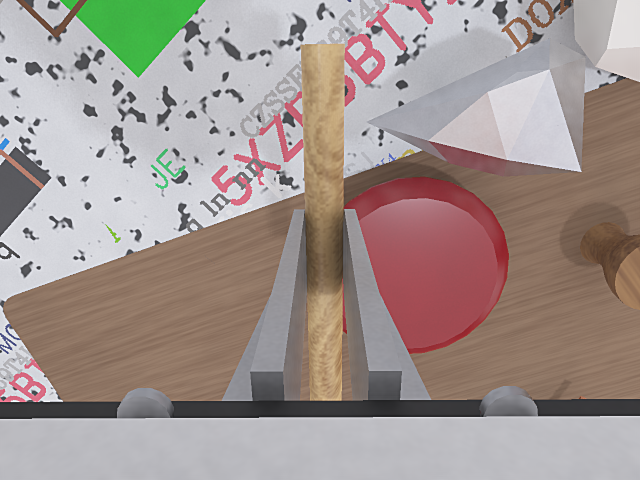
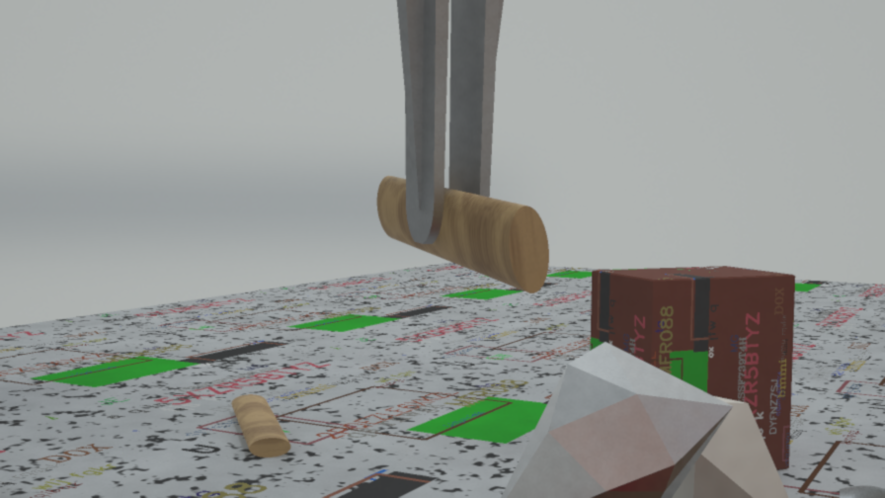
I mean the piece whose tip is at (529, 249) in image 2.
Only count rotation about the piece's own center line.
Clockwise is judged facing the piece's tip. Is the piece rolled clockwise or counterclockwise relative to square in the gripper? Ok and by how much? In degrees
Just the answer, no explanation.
9° counterclockwise
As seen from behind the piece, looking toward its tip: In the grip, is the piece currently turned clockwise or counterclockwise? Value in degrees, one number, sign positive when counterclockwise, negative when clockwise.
-9
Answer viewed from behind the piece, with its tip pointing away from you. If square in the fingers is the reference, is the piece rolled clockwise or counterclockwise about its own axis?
Clockwise
